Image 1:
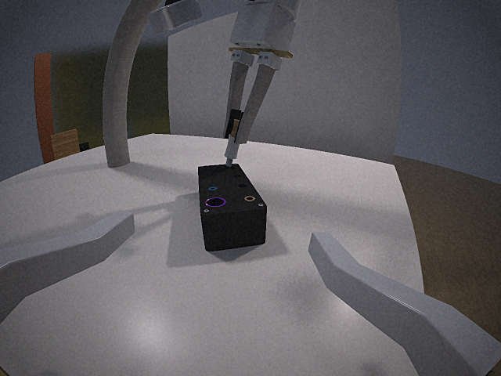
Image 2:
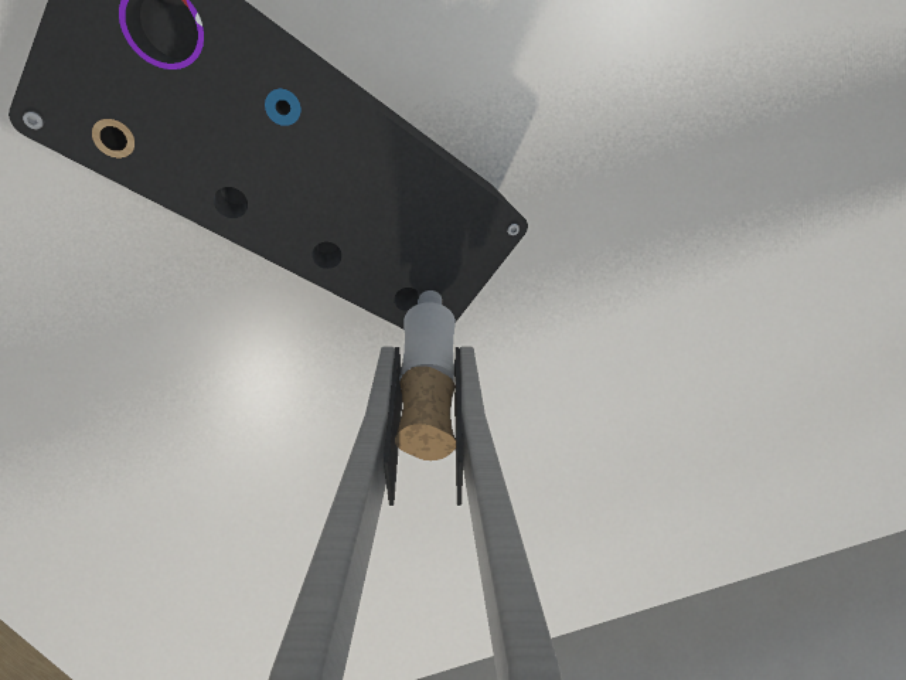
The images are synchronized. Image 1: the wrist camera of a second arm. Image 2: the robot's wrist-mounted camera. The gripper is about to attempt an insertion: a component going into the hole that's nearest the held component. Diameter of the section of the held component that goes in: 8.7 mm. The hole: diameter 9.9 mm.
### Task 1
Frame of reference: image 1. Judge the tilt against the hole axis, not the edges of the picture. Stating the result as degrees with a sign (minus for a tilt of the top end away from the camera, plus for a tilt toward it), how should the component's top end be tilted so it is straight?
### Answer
-2°
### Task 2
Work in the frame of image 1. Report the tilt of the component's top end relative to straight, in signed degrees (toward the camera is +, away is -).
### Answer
+2°
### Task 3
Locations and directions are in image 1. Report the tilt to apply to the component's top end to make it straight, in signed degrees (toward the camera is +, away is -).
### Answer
-2°
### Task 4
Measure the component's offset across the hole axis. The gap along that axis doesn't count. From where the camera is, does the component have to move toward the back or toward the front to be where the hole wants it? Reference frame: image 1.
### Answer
front
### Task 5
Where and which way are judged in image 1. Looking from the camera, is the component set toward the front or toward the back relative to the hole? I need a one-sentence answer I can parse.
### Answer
It is set toward the back.
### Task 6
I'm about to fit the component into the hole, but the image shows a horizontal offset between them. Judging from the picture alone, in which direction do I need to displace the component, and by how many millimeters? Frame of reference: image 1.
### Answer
Right, 6.0 mm.
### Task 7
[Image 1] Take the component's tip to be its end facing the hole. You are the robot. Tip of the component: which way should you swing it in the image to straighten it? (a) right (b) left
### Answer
a
